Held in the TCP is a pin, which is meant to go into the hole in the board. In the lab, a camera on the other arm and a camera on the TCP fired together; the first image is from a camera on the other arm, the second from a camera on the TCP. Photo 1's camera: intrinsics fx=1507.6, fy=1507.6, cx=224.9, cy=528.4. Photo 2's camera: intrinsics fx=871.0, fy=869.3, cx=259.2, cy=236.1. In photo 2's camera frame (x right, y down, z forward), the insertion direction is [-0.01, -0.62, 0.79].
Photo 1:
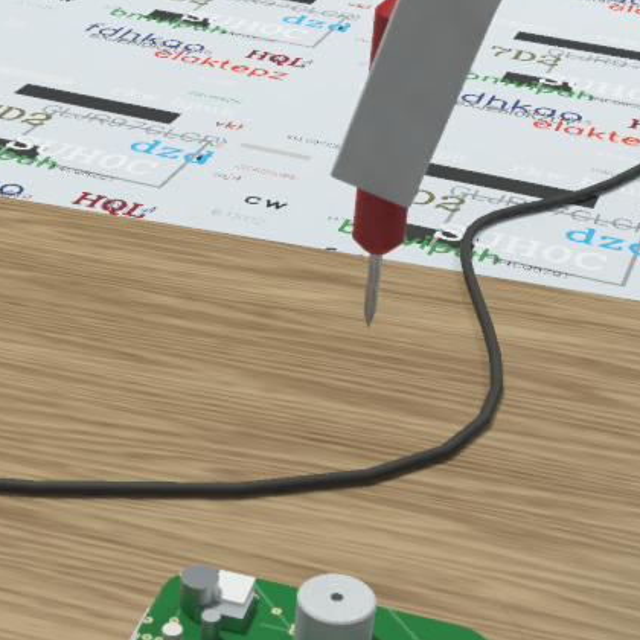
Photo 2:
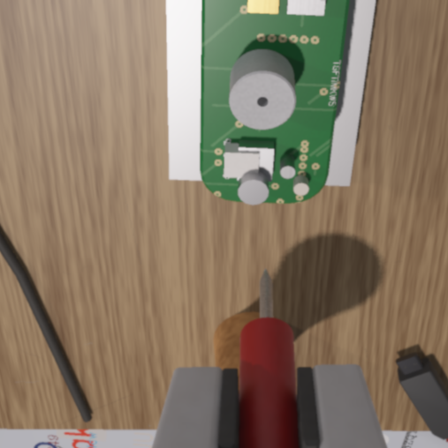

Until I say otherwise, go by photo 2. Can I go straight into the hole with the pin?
Yes. It's lined up and straight, so slide it straight in.
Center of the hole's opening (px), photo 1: (336, 597)
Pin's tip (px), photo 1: (367, 327)
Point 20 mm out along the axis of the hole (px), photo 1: (346, 509)
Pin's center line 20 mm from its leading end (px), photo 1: (381, 212)
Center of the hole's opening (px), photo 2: (262, 101)
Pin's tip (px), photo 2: (265, 269)
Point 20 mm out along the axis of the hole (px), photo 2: (263, 151)
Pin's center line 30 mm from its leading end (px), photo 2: (268, 408)
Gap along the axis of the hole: 56.3 mm
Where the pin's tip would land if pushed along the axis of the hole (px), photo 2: (262, 101)
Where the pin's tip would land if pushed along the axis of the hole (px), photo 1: (337, 597)
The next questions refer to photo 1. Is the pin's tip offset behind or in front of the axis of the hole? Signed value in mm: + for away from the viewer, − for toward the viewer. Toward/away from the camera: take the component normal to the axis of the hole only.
0.0
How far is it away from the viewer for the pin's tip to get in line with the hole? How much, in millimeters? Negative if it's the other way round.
0.0
